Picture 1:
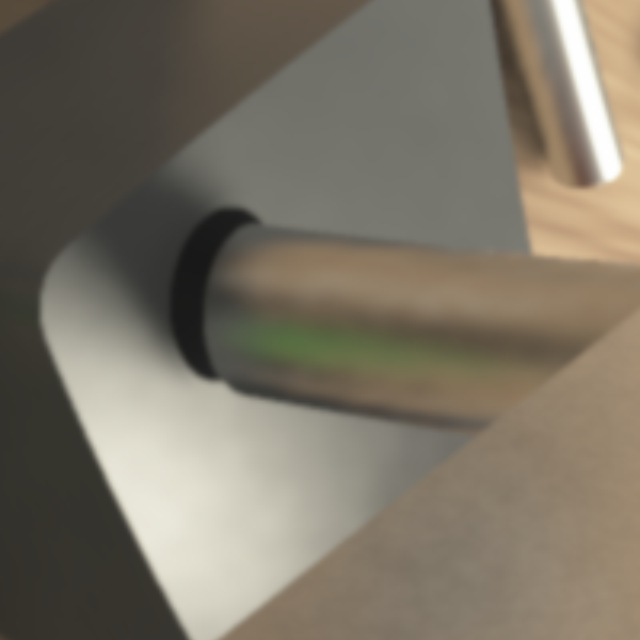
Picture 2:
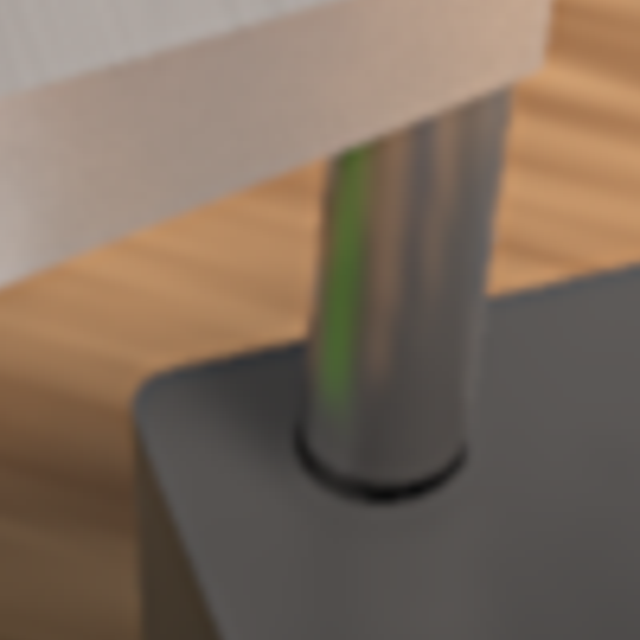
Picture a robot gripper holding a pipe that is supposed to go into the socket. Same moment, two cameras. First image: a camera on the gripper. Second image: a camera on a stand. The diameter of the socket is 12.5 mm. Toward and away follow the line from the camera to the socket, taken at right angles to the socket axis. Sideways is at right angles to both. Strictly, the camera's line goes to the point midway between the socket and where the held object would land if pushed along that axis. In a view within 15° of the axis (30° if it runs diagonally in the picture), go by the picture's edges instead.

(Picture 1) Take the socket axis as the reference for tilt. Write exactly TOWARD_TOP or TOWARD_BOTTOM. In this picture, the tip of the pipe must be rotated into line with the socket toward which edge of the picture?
TOWARD_TOP

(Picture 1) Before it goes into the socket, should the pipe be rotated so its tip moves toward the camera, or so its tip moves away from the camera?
It should be rotated so its tip moves away from the camera.

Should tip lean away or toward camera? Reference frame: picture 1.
away

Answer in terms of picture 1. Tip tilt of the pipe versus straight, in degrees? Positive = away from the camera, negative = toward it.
-3°
